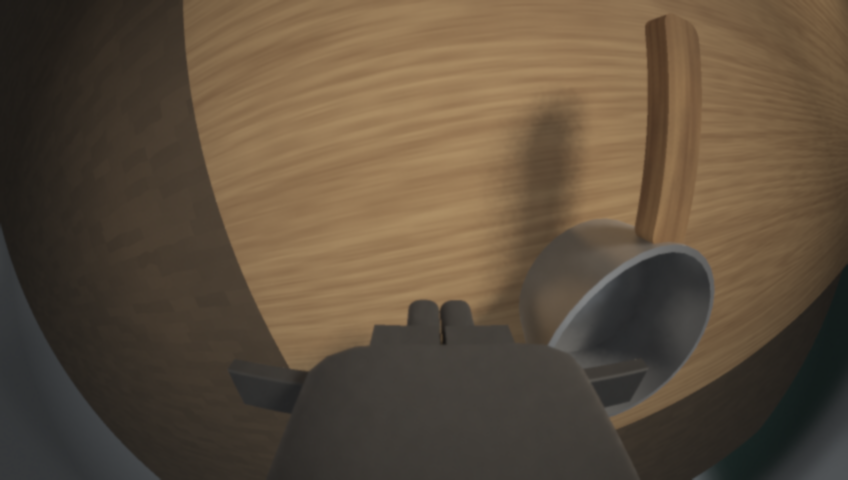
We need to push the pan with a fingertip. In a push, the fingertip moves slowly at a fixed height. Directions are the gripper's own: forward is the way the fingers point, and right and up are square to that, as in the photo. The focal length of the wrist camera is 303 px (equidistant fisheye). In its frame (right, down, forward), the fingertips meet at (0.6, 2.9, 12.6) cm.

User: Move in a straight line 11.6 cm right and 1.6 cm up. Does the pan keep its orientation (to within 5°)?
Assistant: No.
